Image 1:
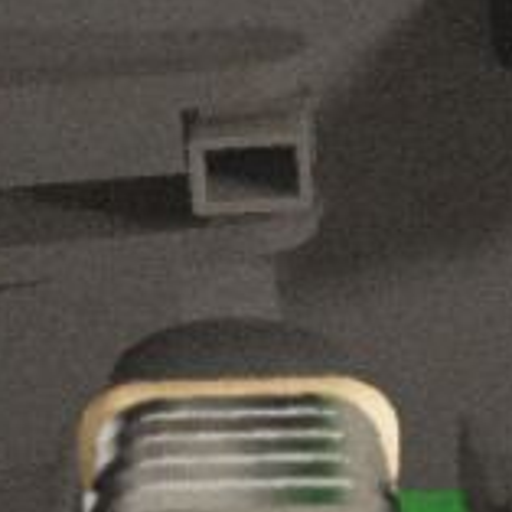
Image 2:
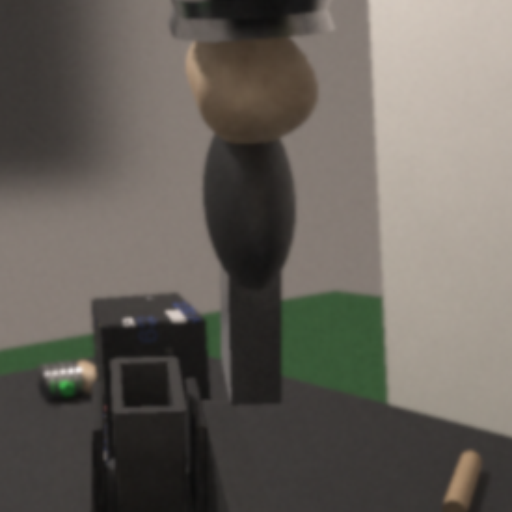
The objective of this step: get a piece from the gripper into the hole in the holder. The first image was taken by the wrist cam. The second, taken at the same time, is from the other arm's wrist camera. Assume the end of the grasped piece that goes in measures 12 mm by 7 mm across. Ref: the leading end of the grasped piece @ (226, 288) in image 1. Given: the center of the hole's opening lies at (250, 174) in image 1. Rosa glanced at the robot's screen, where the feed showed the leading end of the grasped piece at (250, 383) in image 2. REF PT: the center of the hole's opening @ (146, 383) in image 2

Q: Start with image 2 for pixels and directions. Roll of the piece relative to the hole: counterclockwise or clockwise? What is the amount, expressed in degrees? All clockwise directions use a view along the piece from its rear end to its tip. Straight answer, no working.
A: Clockwise, 2°
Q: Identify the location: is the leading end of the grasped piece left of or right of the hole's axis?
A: Right
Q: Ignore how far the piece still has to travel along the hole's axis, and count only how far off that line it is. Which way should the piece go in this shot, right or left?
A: It should go left.
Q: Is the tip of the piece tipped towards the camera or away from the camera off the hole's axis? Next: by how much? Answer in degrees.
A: Towards, 1°
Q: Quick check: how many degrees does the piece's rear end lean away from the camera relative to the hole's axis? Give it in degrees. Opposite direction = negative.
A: 1
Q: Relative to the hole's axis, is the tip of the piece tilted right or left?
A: Right
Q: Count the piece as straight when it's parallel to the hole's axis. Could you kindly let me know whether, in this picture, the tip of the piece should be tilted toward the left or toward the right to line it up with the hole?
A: The tip should be tilted toward the left.
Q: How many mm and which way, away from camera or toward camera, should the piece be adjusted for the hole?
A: 2.4 mm away from the camera.
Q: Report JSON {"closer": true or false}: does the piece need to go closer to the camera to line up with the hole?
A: {"closer": false}
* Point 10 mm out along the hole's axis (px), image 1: (251, 201)
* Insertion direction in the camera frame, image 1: [0.05, -0.30, 0.95]
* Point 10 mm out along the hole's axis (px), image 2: (145, 323)
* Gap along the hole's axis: 1.8 mm
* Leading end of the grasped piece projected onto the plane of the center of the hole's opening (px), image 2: (250, 394)
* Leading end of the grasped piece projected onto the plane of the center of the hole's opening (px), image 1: (226, 282)
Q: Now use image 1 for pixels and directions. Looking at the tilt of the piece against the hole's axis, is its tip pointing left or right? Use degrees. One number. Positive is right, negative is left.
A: -1
